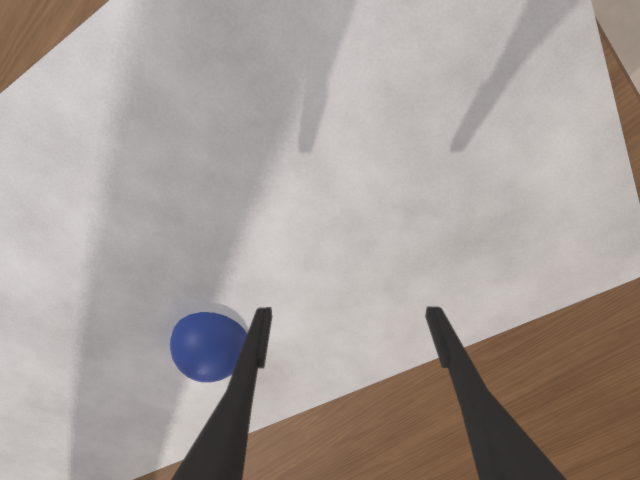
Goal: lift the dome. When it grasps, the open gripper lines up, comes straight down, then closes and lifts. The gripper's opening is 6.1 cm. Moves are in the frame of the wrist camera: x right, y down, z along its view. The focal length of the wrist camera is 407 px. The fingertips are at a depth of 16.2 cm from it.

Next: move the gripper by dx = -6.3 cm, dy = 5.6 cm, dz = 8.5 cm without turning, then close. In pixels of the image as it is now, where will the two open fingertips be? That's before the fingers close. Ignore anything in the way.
(185, 379) and (285, 378)

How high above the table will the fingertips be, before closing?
1.0 cm

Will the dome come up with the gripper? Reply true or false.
false
